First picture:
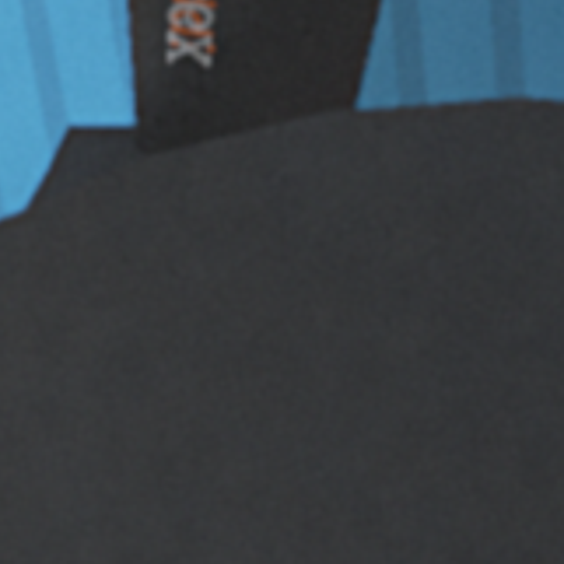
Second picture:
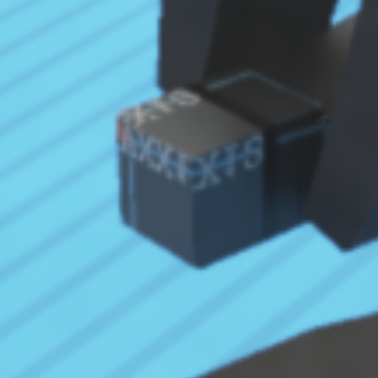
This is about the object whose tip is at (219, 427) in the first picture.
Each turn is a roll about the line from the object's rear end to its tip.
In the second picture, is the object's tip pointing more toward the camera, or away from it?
toward
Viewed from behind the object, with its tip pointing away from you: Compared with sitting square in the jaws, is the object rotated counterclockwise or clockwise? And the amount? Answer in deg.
clockwise, 16°
